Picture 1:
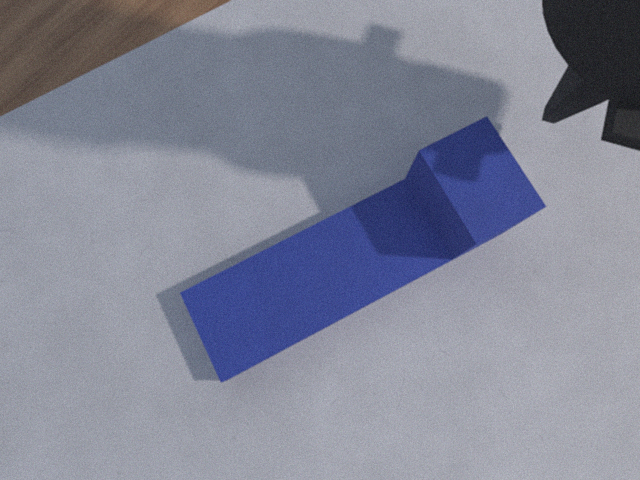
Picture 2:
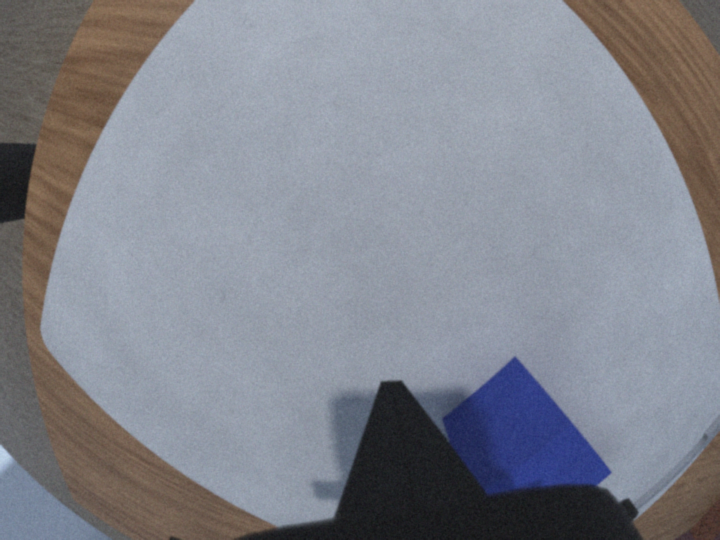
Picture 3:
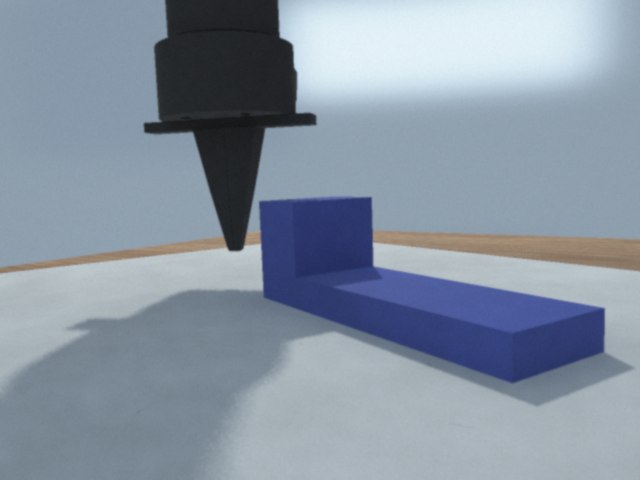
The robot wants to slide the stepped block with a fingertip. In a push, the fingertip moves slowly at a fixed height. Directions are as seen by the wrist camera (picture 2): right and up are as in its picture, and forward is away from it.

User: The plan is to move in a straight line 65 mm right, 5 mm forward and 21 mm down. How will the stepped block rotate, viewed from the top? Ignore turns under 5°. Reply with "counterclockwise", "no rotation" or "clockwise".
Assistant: clockwise

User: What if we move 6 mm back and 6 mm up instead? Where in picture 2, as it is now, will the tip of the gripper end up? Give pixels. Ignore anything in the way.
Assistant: [393, 376]
